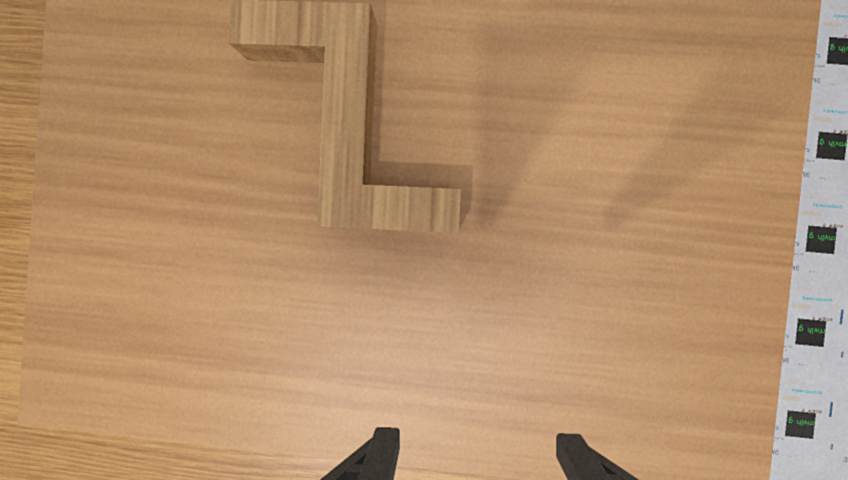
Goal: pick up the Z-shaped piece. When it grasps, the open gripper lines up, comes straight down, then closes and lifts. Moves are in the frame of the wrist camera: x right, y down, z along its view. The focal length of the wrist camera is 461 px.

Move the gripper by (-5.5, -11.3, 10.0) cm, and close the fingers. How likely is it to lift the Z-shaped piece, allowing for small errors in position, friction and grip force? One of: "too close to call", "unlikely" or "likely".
likely
